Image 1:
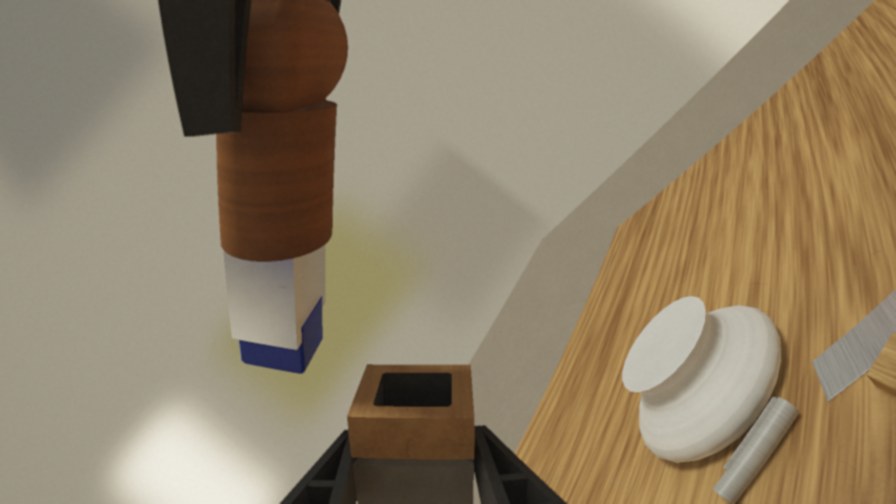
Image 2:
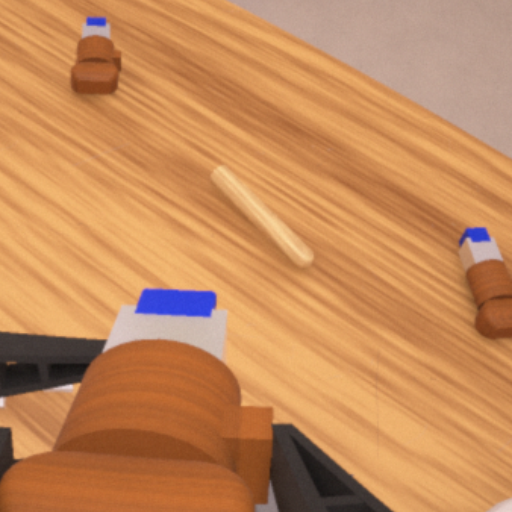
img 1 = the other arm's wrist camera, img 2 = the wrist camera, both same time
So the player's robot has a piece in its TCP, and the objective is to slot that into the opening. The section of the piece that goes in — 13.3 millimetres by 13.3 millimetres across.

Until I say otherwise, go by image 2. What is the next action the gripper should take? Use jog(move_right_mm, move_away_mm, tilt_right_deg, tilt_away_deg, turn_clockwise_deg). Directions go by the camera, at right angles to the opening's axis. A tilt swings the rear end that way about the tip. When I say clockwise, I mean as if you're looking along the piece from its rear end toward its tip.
jog(-7.4, 26.6, 10, -6, -3)
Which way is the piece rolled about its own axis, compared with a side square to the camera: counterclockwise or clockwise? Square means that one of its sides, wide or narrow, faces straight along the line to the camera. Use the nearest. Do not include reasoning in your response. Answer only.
Counterclockwise
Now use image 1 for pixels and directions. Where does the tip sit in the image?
(283, 351)
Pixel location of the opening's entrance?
(414, 388)
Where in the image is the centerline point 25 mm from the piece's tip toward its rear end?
(277, 233)
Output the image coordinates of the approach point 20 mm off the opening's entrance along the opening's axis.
(410, 283)
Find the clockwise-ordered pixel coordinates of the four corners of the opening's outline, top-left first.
(382, 372), (452, 372), (451, 407), (372, 406)
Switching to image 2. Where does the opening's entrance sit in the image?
(150, 441)
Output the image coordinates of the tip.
(179, 321)
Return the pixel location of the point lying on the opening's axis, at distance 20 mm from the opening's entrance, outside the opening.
(153, 495)
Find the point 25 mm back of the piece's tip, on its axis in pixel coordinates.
(161, 395)
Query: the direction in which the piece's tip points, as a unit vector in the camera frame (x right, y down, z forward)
[0.11, -0.28, 0.95]
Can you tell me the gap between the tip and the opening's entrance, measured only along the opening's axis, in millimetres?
4.1
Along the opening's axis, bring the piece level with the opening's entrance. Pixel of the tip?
(178, 313)
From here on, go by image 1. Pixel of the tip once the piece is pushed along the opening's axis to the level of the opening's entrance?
(285, 369)
